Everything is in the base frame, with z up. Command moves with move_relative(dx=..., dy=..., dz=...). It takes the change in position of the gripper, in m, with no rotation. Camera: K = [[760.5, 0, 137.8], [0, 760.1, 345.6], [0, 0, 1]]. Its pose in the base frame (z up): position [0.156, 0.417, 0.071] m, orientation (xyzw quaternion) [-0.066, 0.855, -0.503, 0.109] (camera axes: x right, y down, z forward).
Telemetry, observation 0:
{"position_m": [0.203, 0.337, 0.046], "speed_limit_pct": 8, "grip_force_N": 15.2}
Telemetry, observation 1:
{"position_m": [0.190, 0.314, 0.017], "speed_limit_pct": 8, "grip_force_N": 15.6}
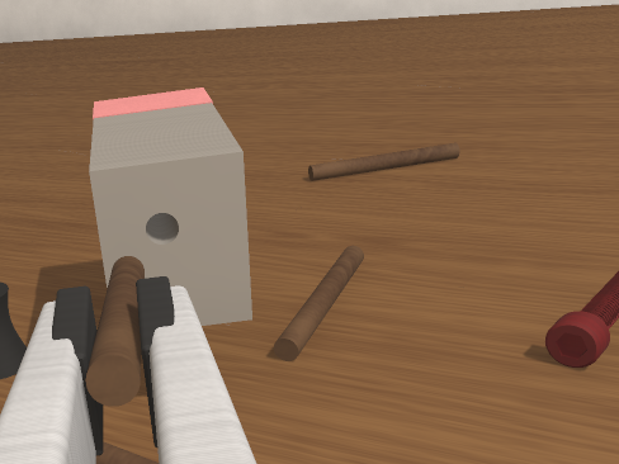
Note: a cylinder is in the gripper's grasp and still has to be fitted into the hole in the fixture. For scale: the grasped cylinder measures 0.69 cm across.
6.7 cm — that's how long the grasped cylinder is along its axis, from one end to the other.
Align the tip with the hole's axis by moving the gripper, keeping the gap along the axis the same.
move_relative(dx=-0.008, dy=-0.002, dz=0.006)

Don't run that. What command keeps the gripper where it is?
move_relative(dx=0.000, dy=0.000, dz=0.000)
